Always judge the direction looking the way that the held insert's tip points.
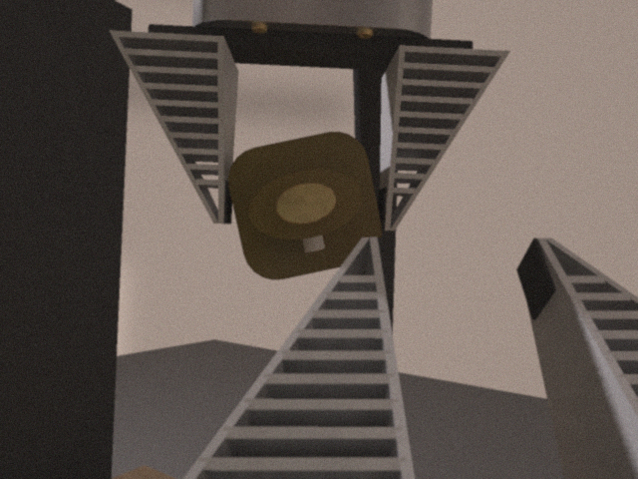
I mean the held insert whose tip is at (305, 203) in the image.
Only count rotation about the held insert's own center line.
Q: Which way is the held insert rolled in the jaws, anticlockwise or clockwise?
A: clockwise
